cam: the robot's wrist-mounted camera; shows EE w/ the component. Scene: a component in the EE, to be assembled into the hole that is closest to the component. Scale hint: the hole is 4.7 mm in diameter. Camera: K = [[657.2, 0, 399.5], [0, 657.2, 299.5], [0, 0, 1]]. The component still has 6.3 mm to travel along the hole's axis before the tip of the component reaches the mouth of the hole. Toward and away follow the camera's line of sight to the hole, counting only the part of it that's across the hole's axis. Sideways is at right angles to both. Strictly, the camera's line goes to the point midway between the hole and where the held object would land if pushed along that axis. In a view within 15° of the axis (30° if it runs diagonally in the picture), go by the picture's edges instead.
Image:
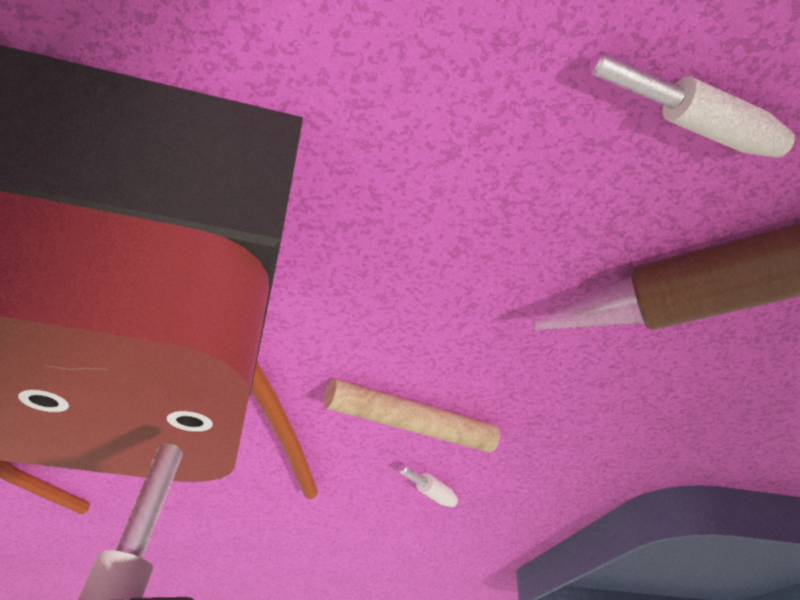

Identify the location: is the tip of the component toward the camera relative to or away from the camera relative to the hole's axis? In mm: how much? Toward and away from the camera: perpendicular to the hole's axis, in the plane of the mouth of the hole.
Toward, 3.0 mm

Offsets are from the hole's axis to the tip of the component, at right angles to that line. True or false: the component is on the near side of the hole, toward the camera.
True

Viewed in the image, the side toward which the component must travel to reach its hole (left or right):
Right

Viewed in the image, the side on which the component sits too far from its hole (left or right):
Left

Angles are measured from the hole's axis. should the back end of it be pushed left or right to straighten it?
right

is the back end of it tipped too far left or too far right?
left

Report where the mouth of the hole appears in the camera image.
[189, 421]

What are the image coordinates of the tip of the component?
[171, 447]

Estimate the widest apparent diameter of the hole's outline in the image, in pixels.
29 px

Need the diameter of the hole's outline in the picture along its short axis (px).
11 px

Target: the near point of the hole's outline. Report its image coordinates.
[191, 415]

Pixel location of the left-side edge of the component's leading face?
[163, 445]

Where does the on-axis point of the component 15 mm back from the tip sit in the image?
[134, 540]

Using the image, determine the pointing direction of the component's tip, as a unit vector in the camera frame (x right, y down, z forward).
[0.15, -0.76, 0.63]

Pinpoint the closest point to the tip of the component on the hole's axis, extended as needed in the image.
[181, 456]

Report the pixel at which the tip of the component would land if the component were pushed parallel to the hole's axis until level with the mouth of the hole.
[180, 412]
